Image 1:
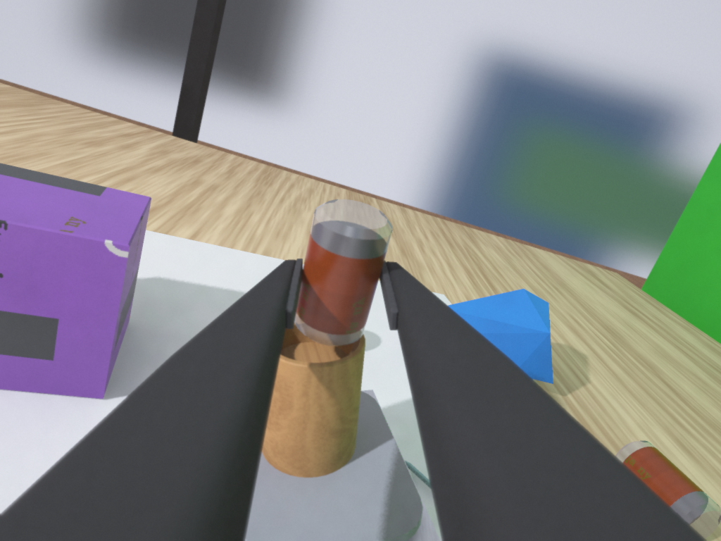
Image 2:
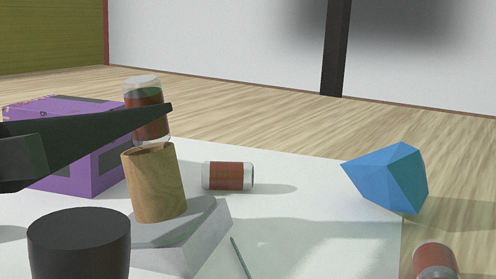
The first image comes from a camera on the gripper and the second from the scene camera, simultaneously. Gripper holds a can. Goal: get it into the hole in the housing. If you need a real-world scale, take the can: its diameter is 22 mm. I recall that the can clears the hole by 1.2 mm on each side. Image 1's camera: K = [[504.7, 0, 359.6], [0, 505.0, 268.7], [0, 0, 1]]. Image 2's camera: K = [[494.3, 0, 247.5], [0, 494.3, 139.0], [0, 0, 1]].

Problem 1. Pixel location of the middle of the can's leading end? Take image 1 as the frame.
[328, 327]
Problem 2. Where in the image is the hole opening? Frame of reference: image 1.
[314, 336]
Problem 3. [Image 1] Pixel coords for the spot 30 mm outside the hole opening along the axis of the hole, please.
[318, 246]
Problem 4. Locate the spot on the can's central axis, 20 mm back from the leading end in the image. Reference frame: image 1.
[341, 272]
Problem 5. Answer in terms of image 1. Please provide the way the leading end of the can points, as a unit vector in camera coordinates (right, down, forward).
[-0.22, 0.85, 0.49]
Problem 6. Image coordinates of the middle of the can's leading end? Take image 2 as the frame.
[152, 143]
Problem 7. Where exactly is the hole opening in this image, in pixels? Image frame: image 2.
[147, 148]
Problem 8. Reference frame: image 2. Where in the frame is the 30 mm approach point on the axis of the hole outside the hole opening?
[136, 99]
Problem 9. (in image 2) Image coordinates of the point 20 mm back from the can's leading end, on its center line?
[146, 111]
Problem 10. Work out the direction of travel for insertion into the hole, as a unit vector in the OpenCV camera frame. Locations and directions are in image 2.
[0.18, 0.96, 0.20]
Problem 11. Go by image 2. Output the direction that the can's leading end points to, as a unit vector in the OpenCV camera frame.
[0.11, 0.92, 0.37]
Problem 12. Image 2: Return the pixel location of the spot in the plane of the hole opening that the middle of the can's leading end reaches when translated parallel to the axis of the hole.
[153, 147]
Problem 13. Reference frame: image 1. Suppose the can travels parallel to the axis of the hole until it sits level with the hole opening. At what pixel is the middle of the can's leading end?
[327, 335]
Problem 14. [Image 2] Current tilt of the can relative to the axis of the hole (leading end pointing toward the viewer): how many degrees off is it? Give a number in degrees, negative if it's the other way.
-10.6
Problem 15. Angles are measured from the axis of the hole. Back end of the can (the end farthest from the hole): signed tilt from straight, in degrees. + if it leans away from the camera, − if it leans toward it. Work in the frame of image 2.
-10.6°
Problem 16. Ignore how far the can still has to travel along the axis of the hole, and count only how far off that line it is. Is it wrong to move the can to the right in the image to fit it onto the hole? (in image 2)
Yes
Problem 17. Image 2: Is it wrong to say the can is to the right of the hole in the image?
No
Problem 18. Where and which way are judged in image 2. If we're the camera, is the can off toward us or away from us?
toward us
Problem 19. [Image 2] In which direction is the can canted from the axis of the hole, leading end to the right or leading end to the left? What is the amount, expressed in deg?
Left, 1.2°
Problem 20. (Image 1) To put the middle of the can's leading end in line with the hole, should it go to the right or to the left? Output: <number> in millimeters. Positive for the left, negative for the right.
4
